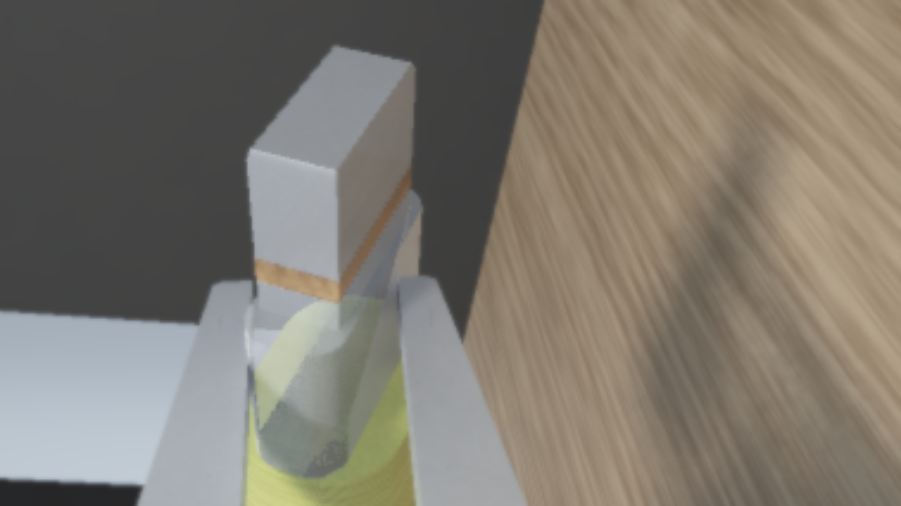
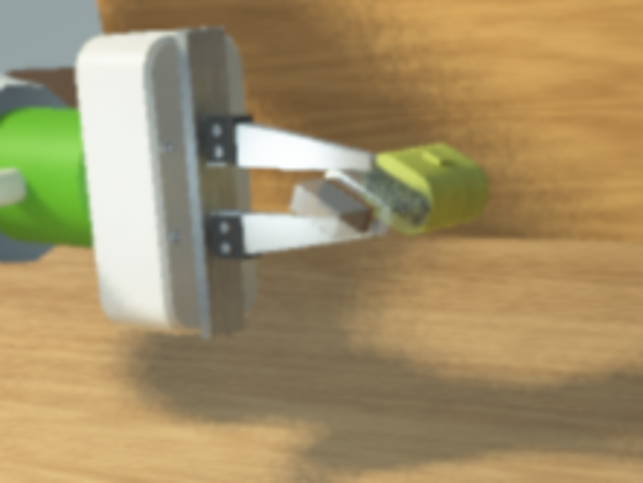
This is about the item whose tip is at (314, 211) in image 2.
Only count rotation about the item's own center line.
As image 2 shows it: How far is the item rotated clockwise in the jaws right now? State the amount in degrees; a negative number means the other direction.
25
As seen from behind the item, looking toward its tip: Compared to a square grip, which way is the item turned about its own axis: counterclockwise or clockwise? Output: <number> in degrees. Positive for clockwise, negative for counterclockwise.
-25
